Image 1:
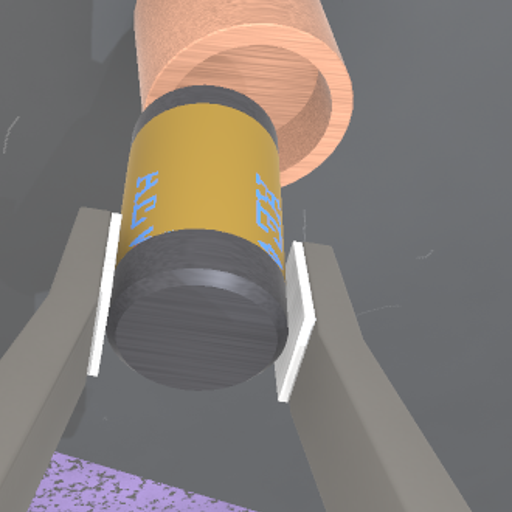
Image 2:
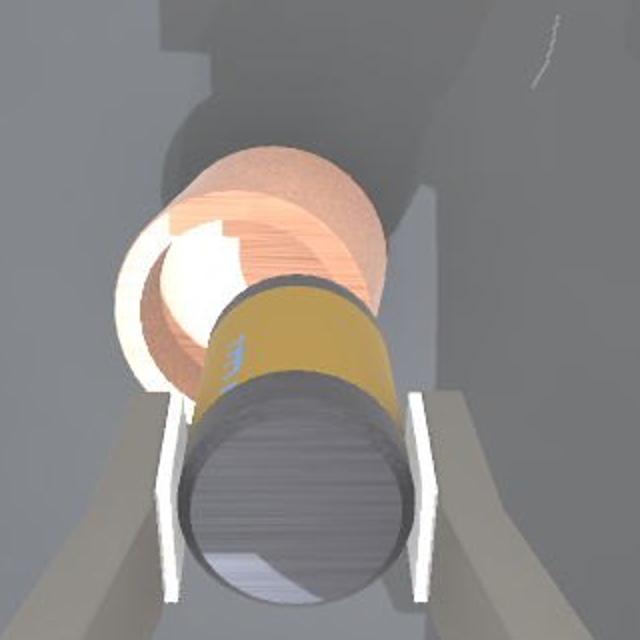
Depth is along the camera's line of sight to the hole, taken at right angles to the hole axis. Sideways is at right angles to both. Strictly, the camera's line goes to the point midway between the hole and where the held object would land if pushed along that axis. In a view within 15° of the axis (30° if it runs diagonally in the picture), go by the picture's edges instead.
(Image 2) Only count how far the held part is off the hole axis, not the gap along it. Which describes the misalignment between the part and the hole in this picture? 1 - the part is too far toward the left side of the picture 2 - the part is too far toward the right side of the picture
2
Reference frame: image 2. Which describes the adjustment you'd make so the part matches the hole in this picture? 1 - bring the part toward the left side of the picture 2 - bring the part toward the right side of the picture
1
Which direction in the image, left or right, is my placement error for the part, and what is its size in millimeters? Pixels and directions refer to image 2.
Right, 12.4 mm
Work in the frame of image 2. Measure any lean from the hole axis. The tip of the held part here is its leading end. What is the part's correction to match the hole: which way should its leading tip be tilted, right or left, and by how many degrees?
Right, 7 degrees
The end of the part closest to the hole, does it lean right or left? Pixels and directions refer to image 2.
It leans left.
